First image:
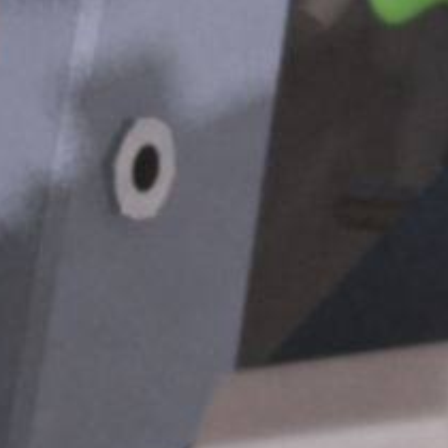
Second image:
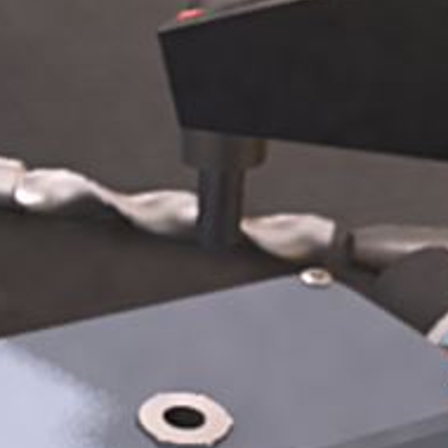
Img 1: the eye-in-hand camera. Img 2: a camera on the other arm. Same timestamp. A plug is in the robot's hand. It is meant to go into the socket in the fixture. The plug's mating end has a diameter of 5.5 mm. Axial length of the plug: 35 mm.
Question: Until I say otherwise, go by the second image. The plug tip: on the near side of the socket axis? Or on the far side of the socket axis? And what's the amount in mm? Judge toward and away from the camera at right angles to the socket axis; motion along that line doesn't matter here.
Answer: 0.6 mm to the far side
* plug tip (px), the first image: (340, 205)
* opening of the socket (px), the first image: (145, 168)
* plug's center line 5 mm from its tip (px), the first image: (381, 208)
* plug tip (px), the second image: (217, 243)
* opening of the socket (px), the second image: (184, 417)
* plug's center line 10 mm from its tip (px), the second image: (221, 165)
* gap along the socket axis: 25.7 mm
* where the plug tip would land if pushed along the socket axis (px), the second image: (198, 417)
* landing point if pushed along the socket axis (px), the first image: (140, 183)

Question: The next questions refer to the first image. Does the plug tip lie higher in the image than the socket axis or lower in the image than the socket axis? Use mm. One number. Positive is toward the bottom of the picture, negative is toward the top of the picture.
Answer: 1.8

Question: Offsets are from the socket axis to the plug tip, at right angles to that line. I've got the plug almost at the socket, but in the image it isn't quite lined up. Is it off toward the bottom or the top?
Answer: bottom

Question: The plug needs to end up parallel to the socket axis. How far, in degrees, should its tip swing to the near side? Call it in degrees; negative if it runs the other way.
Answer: -3
